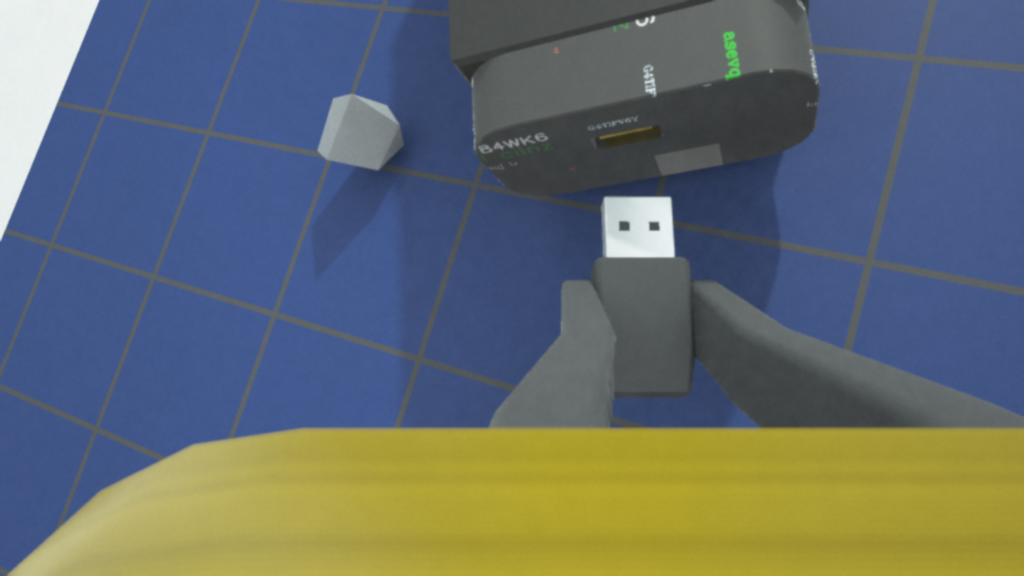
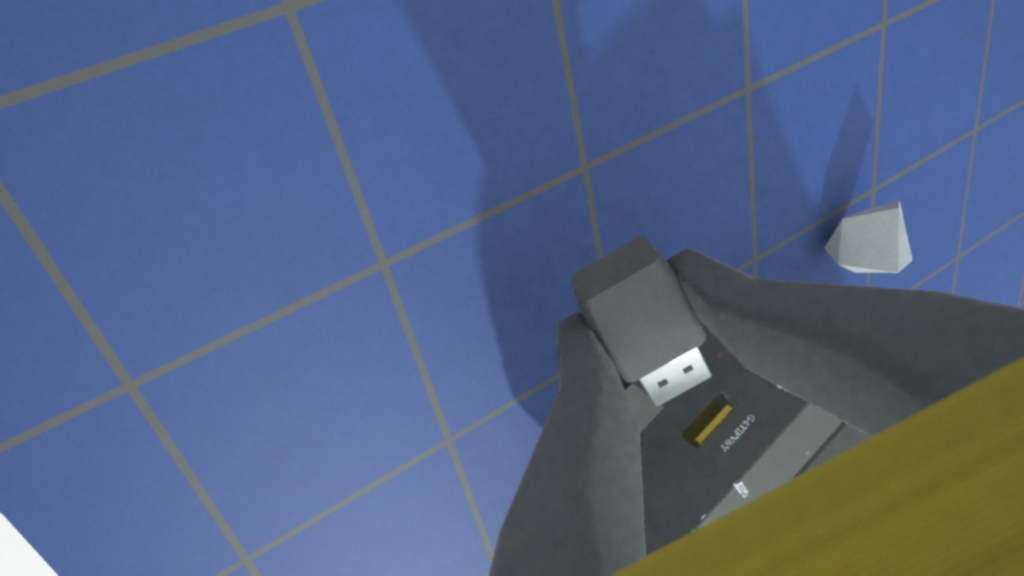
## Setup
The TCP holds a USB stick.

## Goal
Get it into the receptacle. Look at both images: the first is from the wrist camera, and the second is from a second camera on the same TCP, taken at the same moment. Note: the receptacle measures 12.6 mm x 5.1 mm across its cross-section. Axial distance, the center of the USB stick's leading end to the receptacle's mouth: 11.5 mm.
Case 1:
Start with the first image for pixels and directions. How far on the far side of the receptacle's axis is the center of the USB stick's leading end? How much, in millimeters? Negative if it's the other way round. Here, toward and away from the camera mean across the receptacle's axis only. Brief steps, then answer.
The first image: tip at (635, 201), receptacle at (626, 137)
The second image: tip at (679, 383), receptacle at (709, 419)
Let g be the gap along the axis, d the offset away from the first image's camera, and s the offset to the right in the first image
s ≈ 0.4 mm
In the first image it looks 11.4 mm out along the axis: 0.9 g + 0.44 d = 11.4
In the second image it looks 8.5 mm out along the axis: 0.57 g + 0.81 d - 0.13 s = 8.5
Solving: g = 11.4 mm, d = 2.5 mm
Final answer: 2.5

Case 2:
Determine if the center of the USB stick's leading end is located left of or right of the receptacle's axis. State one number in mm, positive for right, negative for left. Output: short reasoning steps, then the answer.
Tip at (635, 201), receptacle at (626, 137)
Gap along the axis ≈ 11.5 mm
Pushed straight in, it lands at (629, 143)
Its miss has a component of 2.4 px right
Scale that way ≈ 5.51 px/mm
Offset = 2.4 / 5.51 = 0.4 mm
Final answer: 0.4

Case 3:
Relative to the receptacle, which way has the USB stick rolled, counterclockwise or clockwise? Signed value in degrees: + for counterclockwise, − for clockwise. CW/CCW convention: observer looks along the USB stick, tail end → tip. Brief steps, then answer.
Across its tip, its midline runs from (602, 201) to (668, 201)
Matched to the receptacle, that would run from (603, 205) to (669, 196)
So it's rolled about 20° clockwise
Final answer: -20

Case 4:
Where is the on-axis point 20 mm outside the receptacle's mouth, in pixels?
(637, 241)

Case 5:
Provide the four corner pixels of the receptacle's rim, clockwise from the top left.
(589, 139), (659, 124), (663, 136), (596, 150)

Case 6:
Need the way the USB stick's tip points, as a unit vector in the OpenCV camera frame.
[0.00, -0.96, 0.28]

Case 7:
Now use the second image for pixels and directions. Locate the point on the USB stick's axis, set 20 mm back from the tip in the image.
(644, 323)

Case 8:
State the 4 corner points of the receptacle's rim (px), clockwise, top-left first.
(720, 390), (739, 403), (697, 449), (679, 435)

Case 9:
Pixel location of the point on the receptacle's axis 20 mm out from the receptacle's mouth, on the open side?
(672, 366)

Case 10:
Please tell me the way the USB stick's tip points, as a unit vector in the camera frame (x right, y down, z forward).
[0.45, 0.62, 0.64]

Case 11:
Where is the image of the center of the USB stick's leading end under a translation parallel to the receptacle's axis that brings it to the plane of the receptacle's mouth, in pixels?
(699, 413)

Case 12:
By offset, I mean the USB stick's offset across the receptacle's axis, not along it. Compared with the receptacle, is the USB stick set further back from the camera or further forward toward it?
Further back

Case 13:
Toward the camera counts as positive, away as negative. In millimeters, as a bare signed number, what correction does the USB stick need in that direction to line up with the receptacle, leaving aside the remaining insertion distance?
2.4

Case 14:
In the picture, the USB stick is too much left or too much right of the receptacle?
Too much left
